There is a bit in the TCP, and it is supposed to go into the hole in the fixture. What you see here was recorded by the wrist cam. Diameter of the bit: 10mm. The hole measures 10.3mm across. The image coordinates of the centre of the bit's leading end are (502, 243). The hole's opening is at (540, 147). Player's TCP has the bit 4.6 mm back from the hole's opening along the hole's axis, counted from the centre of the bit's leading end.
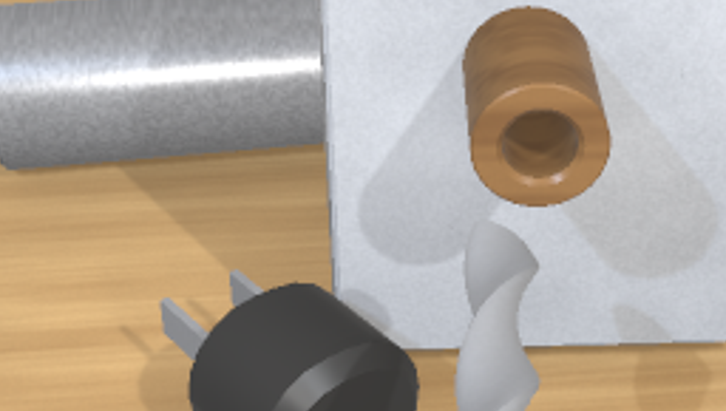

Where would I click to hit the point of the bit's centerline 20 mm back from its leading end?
(499, 328)
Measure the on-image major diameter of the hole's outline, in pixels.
77
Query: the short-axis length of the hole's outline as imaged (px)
66
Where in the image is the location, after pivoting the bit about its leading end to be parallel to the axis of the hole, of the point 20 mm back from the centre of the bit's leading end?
(512, 330)
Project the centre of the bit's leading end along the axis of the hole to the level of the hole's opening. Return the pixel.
(500, 224)
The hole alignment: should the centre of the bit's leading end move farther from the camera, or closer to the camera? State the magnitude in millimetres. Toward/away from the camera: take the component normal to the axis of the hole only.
11 mm closer
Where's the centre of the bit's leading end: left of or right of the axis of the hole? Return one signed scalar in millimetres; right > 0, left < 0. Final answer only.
-7
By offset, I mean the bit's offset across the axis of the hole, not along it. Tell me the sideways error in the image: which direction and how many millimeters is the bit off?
Left, 7 mm
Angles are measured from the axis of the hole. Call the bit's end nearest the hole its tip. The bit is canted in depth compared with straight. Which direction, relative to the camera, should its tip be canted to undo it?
Toward the camera
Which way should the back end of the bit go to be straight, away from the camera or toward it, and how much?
Away from the camera, 1.5 degrees.
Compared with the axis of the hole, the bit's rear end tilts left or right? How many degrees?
4.4° left
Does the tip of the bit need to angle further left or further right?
Further left
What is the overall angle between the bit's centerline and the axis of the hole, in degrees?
4.7
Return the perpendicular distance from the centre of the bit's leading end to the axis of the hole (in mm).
13
